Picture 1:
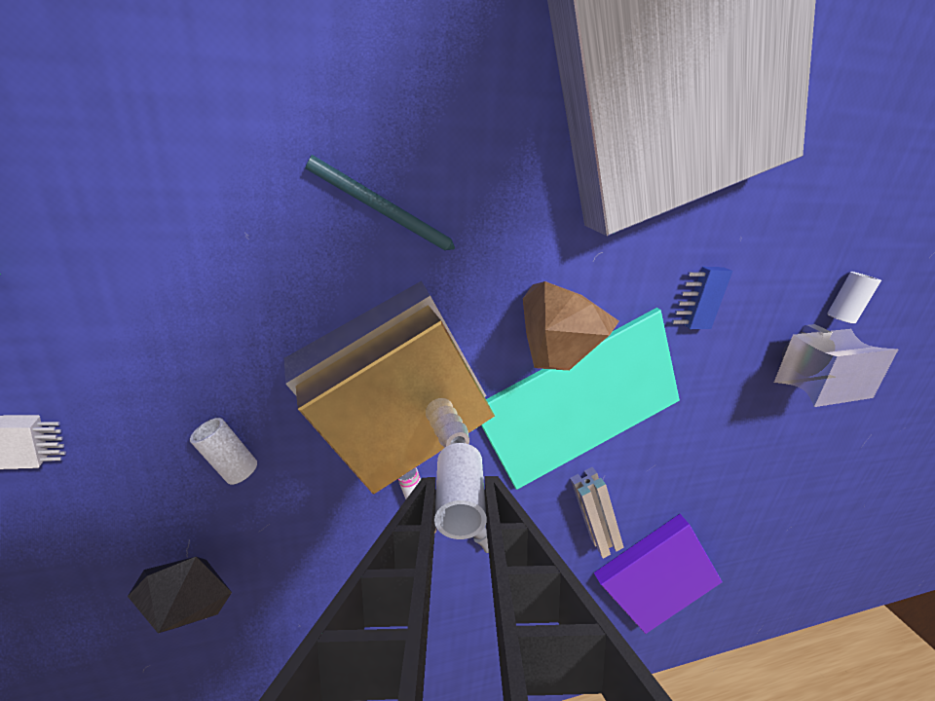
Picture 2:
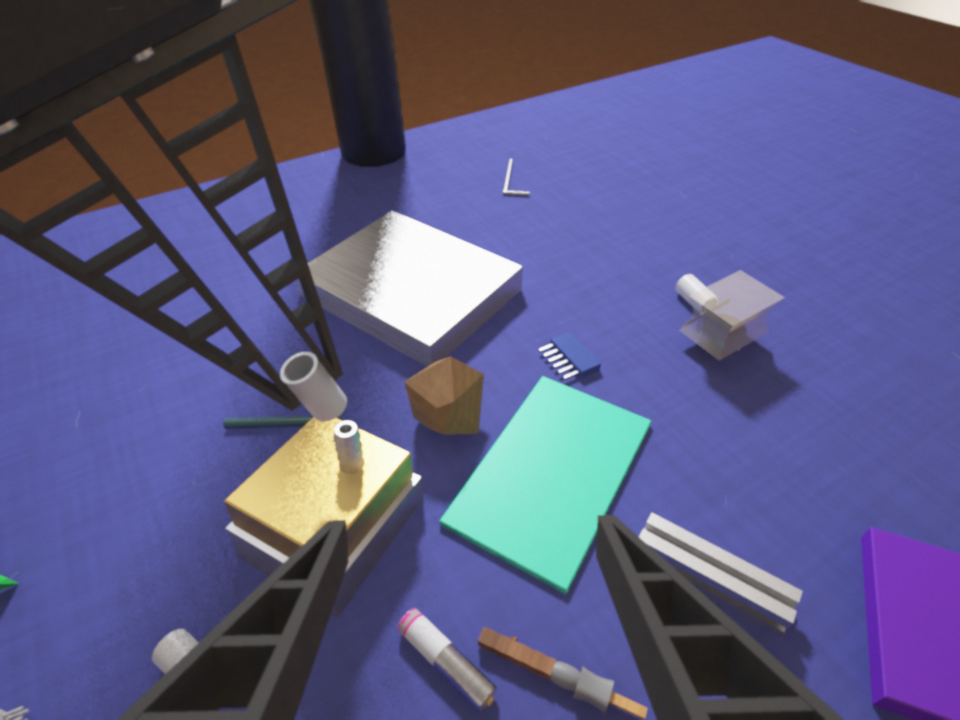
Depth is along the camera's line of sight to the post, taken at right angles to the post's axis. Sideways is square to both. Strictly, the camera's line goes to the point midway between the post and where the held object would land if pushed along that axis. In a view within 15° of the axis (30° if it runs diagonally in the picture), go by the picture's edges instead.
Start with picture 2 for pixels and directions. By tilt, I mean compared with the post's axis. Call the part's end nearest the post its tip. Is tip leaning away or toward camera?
away
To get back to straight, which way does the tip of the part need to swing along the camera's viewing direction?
Toward the camera
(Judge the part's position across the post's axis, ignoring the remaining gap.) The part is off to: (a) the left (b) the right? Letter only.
a
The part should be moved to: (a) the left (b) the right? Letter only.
b
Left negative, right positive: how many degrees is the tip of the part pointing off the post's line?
18°
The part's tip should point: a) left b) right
a
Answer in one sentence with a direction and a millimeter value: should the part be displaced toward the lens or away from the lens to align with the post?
It should be displaced 1.6 mm toward the lens.
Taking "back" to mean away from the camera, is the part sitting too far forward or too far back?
too far back
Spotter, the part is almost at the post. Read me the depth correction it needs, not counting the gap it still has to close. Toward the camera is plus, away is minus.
+1.6 mm
